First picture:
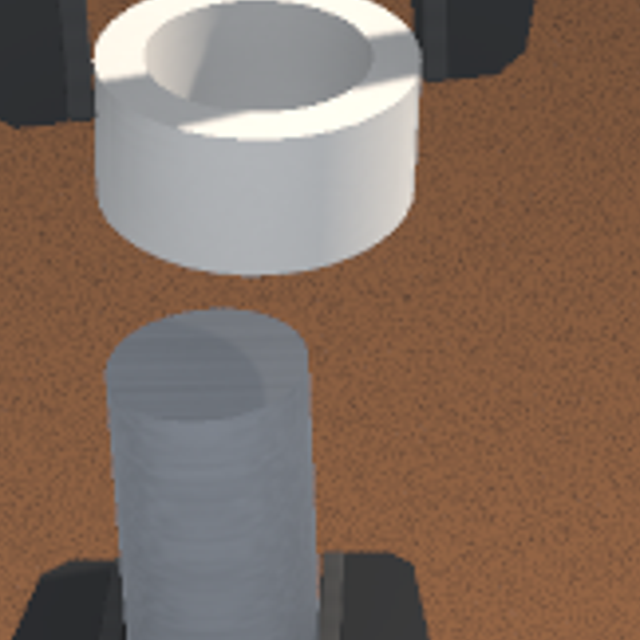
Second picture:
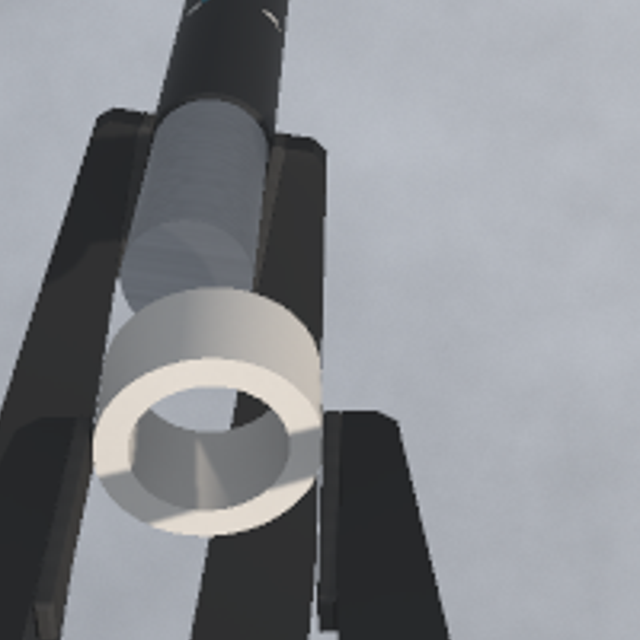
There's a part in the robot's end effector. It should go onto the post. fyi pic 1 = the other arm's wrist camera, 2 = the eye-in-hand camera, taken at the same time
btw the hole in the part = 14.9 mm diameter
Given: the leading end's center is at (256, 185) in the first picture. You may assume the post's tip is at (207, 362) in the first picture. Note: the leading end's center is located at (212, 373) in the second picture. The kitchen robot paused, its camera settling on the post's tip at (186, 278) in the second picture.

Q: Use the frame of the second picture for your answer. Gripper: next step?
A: Tilt the part's back end 4 degrees left and 5 degrees closer to the camera, pivoting on its leading end. Shift the part 4 mm left and 1 mm closer to the camera. Then guide it straight on.
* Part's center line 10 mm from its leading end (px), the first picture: (259, 56)
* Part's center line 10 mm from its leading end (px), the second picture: (209, 447)
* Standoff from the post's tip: 14 mm
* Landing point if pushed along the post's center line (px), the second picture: (224, 291)
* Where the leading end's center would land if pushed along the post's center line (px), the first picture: (266, 367)
